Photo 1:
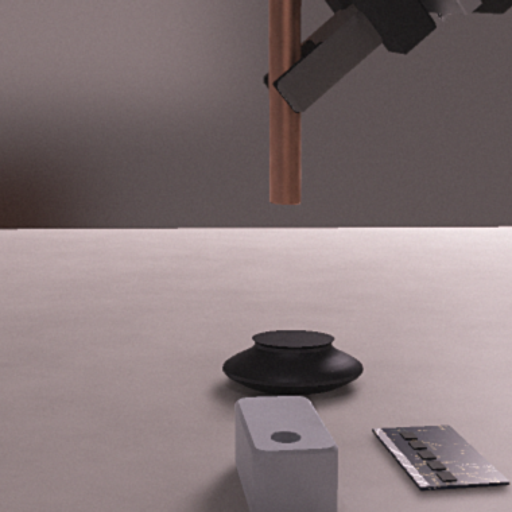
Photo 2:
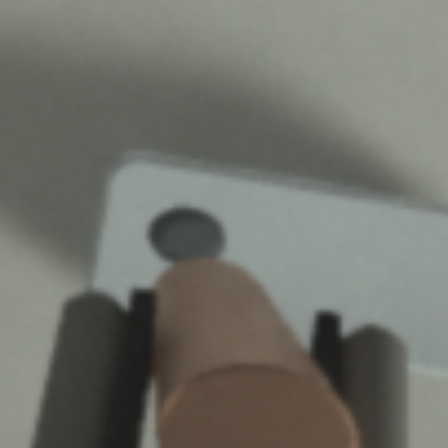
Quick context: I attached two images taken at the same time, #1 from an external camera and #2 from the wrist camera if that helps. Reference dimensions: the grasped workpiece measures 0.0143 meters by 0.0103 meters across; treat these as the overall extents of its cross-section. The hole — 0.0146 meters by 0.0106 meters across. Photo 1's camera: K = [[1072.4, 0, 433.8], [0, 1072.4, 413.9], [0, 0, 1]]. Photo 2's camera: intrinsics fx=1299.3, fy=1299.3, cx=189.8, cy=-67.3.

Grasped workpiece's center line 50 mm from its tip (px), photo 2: (239, 389)
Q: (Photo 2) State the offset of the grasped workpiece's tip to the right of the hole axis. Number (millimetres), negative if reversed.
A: 0.0
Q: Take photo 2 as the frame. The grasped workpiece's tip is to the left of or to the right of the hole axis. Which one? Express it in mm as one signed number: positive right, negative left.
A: 0.0
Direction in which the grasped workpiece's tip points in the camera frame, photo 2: [-0.04, 0.13, 0.99]
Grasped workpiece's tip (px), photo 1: (285, 203)
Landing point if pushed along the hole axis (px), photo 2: (186, 235)
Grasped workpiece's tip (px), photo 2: (208, 301)
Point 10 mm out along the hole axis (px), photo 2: (188, 241)
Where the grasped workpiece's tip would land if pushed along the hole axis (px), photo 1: (285, 436)
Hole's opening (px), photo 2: (186, 236)
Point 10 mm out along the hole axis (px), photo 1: (285, 410)
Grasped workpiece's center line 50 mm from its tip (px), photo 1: (285, 46)
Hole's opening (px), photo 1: (285, 436)
